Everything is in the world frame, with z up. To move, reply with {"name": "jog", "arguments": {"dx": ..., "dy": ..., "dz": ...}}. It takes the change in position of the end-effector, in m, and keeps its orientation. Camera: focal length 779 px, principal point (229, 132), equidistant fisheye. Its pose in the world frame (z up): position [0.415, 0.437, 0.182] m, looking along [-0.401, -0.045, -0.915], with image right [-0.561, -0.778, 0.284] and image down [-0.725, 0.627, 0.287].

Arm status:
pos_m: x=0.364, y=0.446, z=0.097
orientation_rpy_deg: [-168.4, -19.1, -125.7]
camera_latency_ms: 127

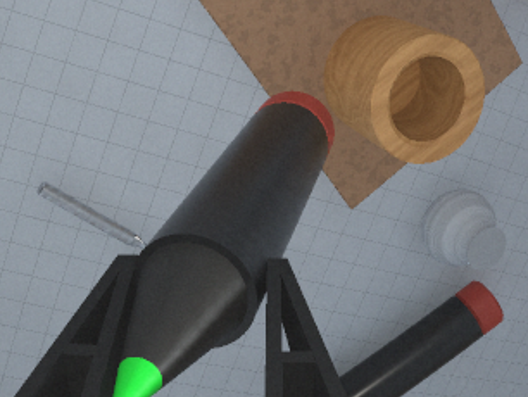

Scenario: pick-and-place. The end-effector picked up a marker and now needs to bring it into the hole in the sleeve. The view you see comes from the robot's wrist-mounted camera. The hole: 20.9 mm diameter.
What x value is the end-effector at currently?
0.364 m
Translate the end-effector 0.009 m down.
{"name": "jog", "arguments": {"dx": 0.000, "dy": 0.000, "dz": -0.009}}
